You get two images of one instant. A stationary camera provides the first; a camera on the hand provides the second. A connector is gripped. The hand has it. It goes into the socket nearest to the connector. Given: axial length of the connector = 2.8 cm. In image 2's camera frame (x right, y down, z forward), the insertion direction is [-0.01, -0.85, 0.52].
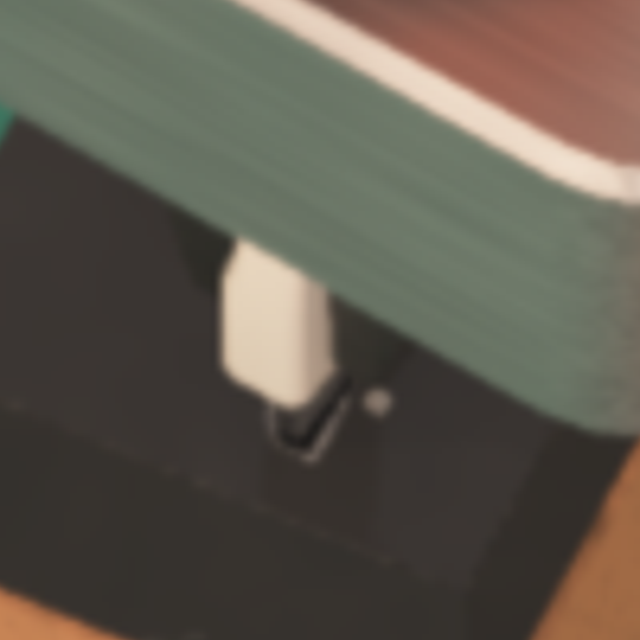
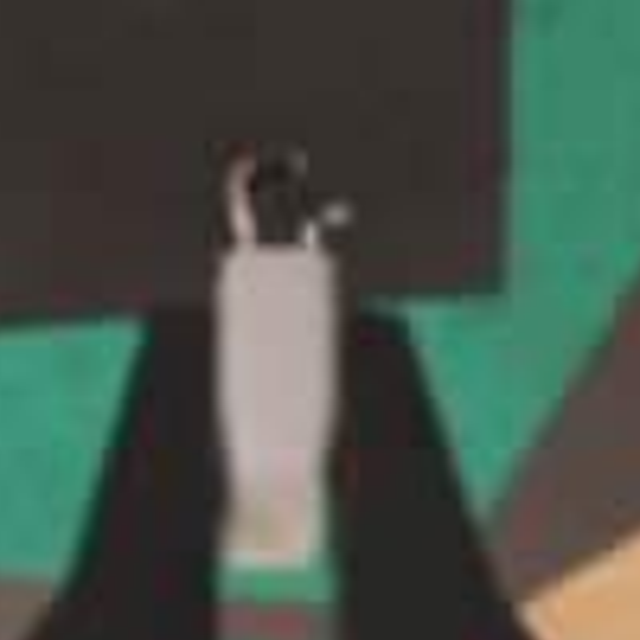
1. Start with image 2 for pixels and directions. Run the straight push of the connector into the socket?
Not yet. Twist the connector 8.4° counterclockwise, as seen from its rear end. Then push it straight in.
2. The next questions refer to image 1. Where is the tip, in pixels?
(322, 370)
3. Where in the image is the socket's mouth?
(322, 381)
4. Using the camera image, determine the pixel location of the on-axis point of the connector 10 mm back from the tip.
(321, 306)
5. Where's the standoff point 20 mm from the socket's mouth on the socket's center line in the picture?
(324, 251)
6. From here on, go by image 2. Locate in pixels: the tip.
(273, 229)
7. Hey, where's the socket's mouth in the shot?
(273, 216)
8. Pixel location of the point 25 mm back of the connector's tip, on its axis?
(273, 494)
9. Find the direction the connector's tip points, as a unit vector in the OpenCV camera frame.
[0.00, -0.86, 0.51]
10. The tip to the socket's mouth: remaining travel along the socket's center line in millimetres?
1.5 mm
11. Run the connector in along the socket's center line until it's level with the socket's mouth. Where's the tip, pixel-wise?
(272, 215)
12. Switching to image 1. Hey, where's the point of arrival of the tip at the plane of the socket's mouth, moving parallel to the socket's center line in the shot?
(322, 379)
